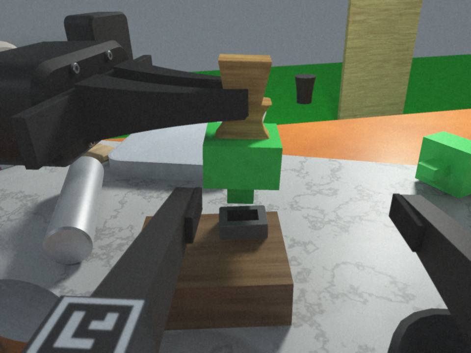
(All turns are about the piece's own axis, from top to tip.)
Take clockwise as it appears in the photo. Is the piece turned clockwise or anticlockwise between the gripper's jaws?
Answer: Anticlockwise

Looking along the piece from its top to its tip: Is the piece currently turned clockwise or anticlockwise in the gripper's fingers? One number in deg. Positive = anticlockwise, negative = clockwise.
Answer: 9
